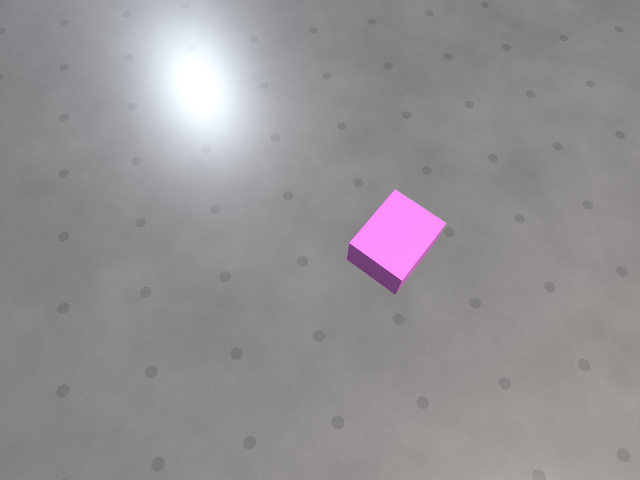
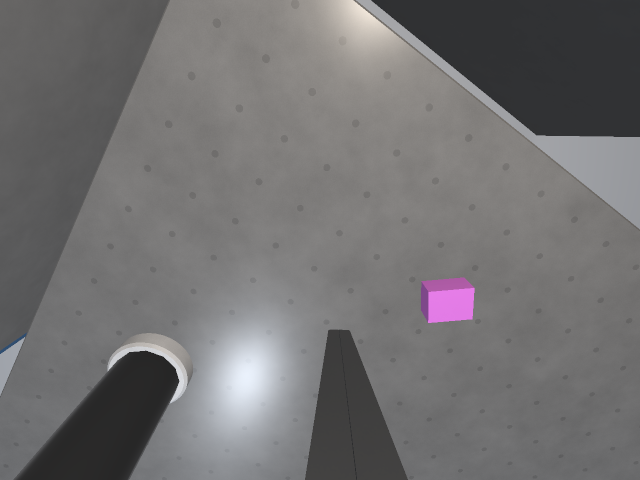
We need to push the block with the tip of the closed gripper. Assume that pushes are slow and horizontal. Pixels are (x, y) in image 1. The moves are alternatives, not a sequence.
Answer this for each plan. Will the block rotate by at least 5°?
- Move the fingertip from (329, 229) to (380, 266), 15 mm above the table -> Yes
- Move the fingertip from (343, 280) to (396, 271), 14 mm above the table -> Yes
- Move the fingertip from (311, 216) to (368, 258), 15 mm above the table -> Yes
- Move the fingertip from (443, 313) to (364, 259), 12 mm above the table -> Yes
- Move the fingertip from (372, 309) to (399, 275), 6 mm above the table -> Yes
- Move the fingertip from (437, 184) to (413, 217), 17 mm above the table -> No
